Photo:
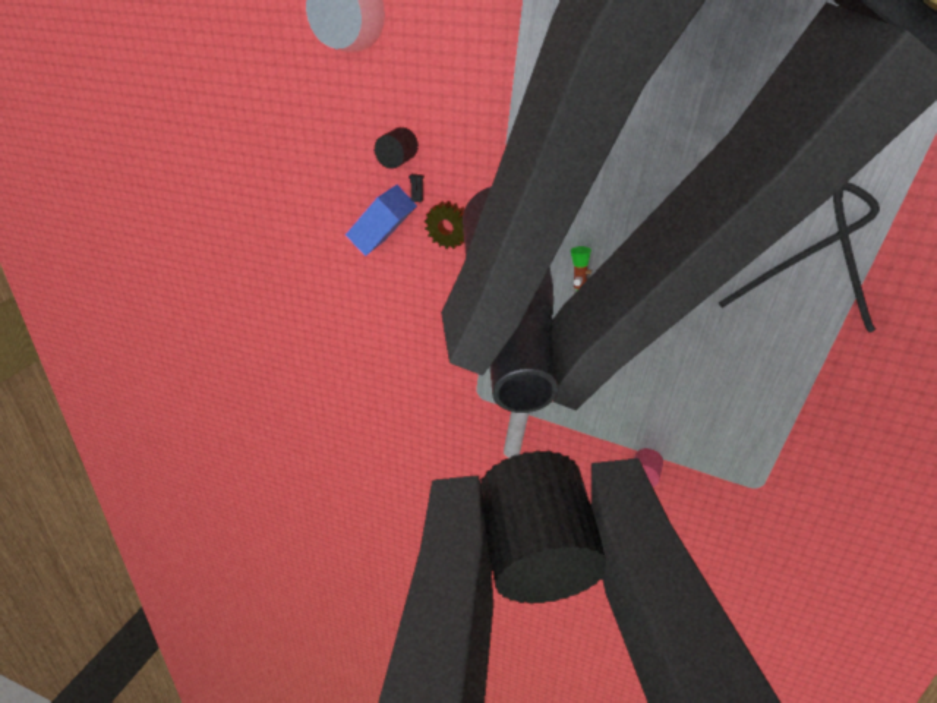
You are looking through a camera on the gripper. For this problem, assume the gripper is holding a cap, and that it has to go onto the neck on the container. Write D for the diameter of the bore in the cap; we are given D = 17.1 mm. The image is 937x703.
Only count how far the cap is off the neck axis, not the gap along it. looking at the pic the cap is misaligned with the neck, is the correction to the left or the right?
to the right
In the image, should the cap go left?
No
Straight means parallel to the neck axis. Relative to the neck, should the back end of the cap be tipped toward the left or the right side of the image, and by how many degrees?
Toward the left side, 5.2 degrees
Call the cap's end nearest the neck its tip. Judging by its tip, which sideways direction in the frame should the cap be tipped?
Right
